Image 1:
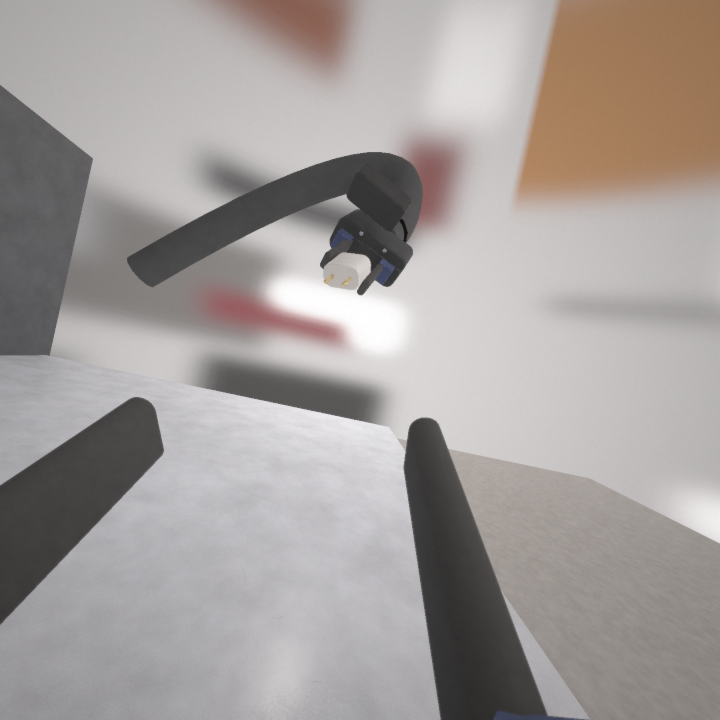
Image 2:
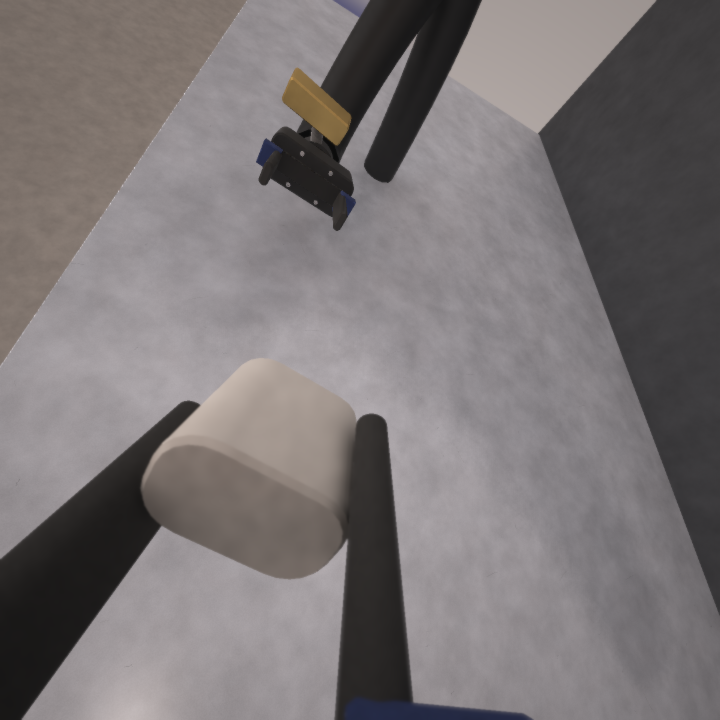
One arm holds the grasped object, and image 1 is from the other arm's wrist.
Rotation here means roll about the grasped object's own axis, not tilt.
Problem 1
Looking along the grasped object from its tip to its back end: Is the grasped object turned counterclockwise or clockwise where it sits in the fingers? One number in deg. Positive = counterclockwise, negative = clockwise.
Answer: 29
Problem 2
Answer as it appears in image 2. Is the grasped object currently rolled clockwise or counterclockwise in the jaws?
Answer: clockwise
